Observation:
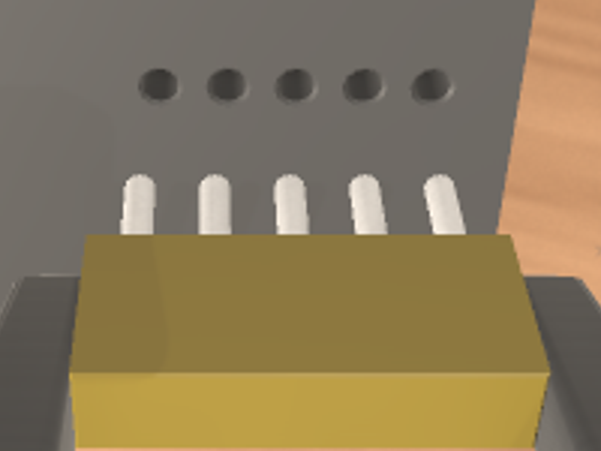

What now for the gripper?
Move the gripped connector 1.7 mm right and 1.1 mm to the near side. Then slide it straight in.
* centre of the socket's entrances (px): x=296, y=87
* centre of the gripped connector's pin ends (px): x=289, y=187
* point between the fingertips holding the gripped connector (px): x=297, y=294
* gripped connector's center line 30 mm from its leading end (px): x=304, y=374
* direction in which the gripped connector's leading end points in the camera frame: [0.00, -0.64, 0.77]
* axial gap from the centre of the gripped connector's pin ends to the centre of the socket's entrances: 19.1 mm
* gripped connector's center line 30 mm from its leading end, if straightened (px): x=303, y=374
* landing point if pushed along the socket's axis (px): x=282, y=96
